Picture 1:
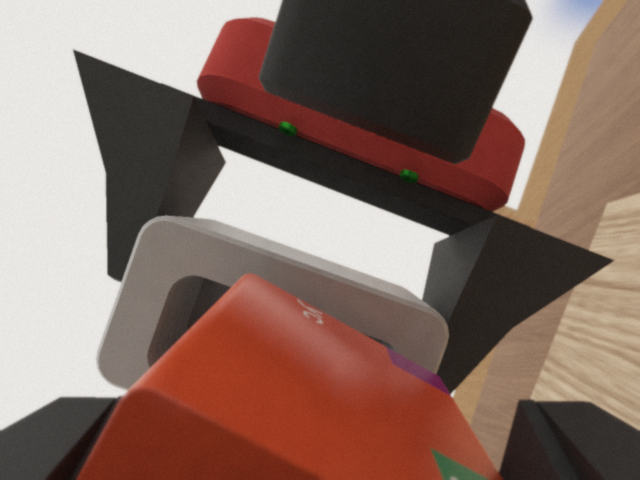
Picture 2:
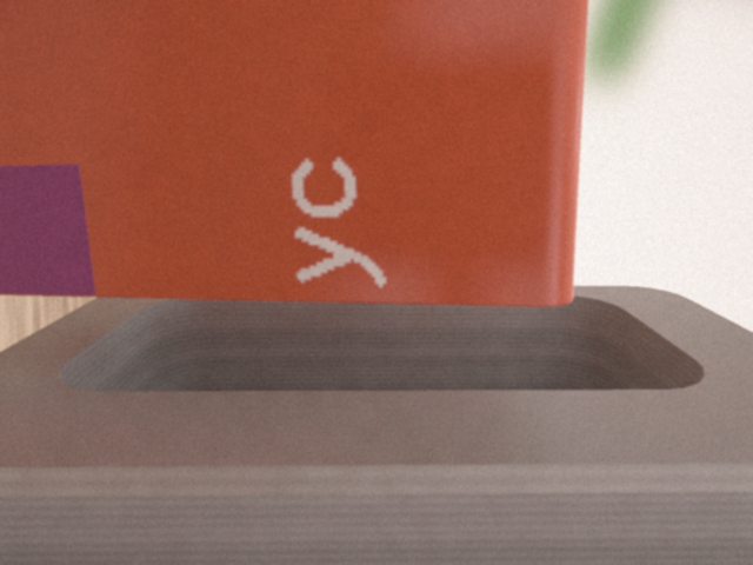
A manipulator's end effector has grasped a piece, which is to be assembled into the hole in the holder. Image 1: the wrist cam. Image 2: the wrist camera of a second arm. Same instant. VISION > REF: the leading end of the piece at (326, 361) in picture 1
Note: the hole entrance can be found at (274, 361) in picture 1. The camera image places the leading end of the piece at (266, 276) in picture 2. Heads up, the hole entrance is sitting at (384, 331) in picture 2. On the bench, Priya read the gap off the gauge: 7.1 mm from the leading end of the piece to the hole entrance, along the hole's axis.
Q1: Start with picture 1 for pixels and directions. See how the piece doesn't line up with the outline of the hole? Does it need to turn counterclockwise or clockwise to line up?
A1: counterclockwise
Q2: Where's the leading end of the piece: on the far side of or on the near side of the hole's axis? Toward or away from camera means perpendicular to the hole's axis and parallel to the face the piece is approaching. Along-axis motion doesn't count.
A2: Near side
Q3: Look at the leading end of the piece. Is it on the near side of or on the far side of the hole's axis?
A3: Near side
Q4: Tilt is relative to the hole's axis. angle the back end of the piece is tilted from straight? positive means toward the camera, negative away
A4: -4.4°
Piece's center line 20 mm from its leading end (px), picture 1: (326, 411)
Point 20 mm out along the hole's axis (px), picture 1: (261, 397)
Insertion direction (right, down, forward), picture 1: [-0.02, -0.02, 1.00]
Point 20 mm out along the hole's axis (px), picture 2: (385, 114)
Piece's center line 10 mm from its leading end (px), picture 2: (258, 150)
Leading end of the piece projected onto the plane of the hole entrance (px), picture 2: (270, 356)
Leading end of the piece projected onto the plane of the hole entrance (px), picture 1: (326, 351)
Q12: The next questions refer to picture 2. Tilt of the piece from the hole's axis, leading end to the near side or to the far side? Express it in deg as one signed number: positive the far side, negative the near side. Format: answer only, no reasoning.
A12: -4.3
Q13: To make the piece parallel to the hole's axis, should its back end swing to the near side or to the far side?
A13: Near side
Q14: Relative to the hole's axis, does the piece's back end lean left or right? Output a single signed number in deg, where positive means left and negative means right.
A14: 0.8
